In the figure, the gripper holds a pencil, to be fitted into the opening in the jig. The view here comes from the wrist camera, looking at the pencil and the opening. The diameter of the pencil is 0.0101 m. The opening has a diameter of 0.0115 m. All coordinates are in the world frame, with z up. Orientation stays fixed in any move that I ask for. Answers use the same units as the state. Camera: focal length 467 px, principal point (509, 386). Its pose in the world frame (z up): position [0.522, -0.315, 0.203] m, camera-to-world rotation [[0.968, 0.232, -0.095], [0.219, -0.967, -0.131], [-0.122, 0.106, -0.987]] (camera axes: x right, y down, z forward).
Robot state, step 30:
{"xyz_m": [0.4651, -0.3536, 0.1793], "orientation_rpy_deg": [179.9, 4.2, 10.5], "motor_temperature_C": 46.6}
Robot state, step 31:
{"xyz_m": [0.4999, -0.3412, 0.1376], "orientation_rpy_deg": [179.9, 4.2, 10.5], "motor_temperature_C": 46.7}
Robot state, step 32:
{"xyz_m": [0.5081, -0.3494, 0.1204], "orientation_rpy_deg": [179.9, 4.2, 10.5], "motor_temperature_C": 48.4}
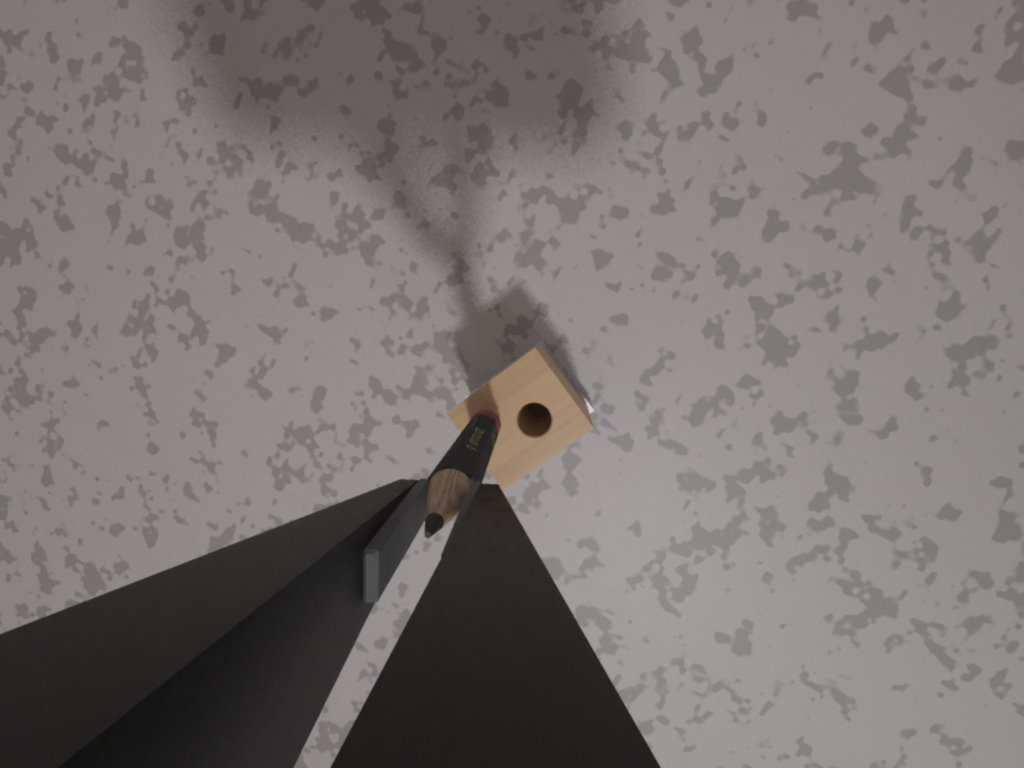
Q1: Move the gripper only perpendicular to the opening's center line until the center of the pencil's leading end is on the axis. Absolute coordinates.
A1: [0.5231, -0.3446, 0.1204]

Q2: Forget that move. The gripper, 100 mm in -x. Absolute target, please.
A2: [0.4081, -0.3494, 0.1204]

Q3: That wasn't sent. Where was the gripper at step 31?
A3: [0.4999, -0.3412, 0.1376]
